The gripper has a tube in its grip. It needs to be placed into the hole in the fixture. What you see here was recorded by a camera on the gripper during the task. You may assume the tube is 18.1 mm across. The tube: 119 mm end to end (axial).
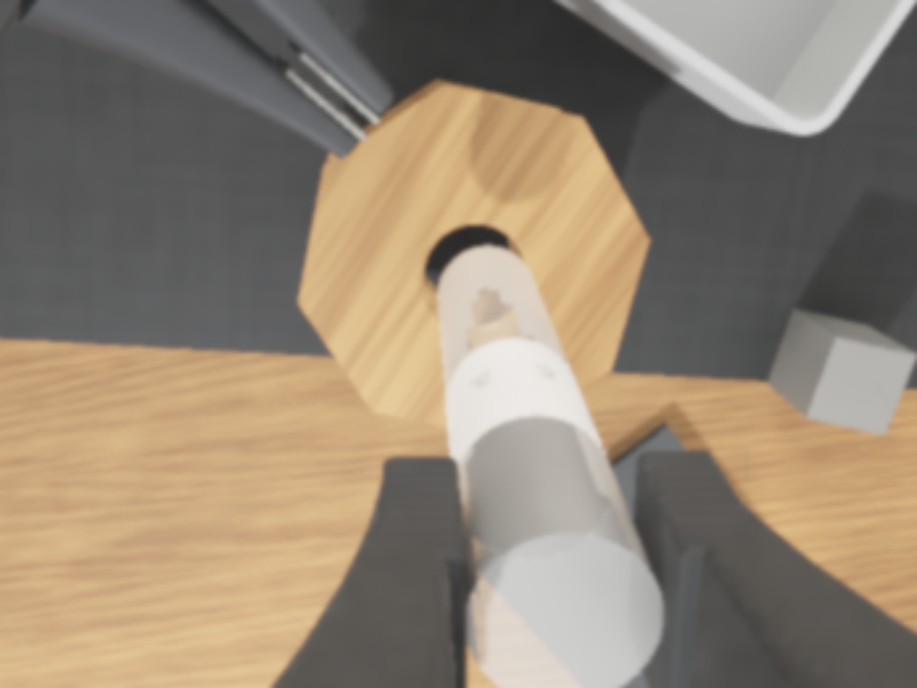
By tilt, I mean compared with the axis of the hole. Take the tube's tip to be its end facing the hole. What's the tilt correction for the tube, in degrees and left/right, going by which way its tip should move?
2° left
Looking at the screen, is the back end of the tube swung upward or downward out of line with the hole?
downward
